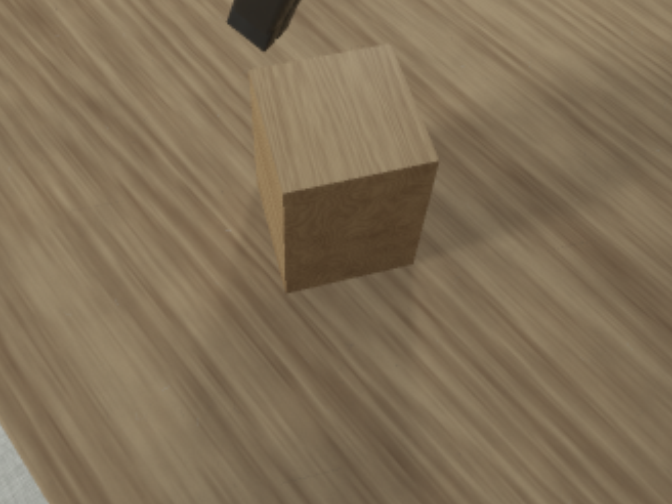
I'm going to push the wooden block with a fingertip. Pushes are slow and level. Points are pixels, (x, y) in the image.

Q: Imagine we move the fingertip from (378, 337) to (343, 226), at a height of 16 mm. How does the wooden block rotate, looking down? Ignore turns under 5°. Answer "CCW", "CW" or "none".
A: none
